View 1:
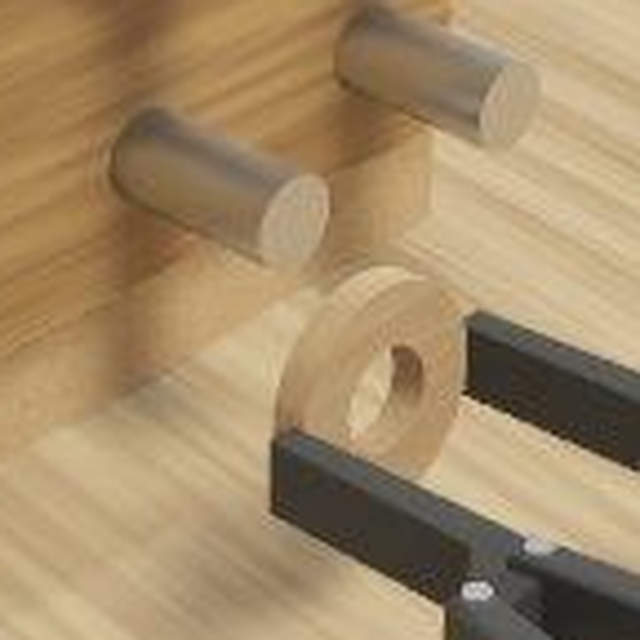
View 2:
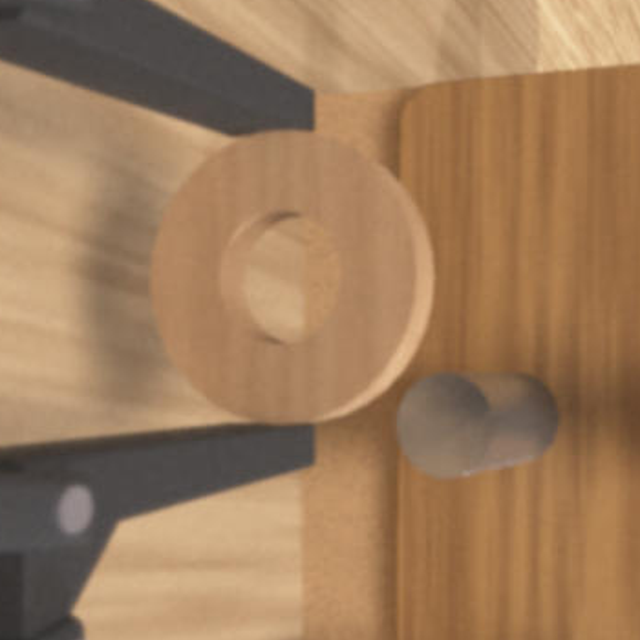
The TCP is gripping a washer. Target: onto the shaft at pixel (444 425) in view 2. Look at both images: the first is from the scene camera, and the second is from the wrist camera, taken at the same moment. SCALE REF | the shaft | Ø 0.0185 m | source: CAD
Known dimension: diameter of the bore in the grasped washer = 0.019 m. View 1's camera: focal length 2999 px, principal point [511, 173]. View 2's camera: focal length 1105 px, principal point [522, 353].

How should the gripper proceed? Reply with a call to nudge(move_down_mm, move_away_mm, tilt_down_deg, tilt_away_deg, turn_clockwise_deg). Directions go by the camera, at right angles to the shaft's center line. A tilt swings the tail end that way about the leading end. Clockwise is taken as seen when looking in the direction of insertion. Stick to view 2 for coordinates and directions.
nudge(22.6, -8.6, 0, 4, 0)

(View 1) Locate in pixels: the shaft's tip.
[294, 223]

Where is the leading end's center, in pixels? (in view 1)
[356, 387]

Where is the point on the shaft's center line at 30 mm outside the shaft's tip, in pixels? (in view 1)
[424, 283]

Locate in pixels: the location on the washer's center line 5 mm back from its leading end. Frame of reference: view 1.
[378, 396]

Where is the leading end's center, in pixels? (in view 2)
[301, 280]

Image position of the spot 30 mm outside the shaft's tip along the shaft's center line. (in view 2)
[363, 434]

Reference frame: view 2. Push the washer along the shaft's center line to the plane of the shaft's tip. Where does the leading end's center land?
[403, 296]

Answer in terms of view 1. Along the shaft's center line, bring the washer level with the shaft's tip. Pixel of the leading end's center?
[205, 312]

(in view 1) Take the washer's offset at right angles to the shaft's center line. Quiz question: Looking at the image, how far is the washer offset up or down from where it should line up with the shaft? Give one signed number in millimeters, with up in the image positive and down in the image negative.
-20.7 mm

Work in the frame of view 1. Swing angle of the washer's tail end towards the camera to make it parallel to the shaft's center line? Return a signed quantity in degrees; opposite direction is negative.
-2

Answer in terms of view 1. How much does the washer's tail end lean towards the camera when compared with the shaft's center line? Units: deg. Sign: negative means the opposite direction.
2
